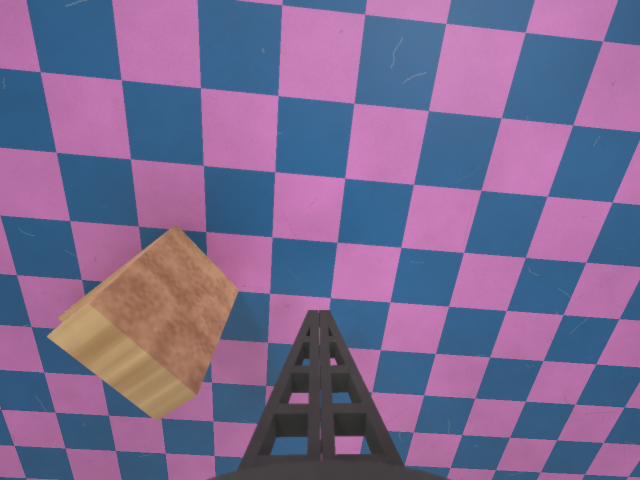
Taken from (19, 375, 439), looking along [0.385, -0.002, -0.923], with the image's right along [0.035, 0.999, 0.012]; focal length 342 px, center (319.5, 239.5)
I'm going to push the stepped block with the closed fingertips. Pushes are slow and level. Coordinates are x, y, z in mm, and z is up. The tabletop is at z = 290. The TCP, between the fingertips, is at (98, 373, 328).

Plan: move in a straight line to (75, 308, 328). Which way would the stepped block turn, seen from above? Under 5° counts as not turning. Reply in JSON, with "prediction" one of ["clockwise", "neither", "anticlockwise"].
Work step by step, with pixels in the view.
The push goes from (318, 317) to (137, 271).
In the view, it goes mostly left.
The center of mass is at (156, 309). Projected to the push's height, it's at (141, 330).
The push's line passes above the center of mass.
Pushing left, above the center of mass, turns it counterclockwise.
Answer: {"prediction": "anticlockwise"}

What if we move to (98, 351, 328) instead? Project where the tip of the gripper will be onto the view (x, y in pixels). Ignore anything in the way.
(261, 318)

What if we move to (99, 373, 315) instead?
(318, 301)

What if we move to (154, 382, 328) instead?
(343, 421)

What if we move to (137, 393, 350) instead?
(377, 438)

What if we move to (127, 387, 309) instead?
(350, 344)

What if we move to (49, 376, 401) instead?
(330, 333)
